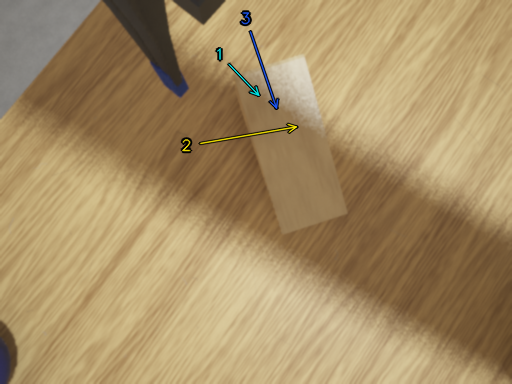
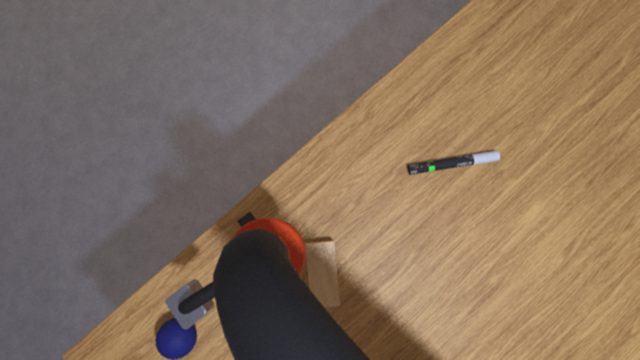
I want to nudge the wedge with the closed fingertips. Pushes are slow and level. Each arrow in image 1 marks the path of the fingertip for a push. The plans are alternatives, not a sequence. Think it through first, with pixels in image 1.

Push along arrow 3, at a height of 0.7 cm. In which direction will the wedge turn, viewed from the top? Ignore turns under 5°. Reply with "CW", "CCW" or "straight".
Center of mass: [285, 130]
Path: [250, 31] to [276, 108]
The line of the push goes through the center of mass.
That leaves almost no lever to turn it.
Answer: straight

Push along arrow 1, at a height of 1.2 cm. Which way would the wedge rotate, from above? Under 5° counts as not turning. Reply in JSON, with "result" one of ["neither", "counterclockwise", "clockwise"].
Center of mass: [285, 130]
Path: [229, 64] to [258, 95]
Looking along the push, its line passes 0.2 cm left of the center of mass.
That leaves almost no lever to turn it.
Answer: {"result": "neither"}
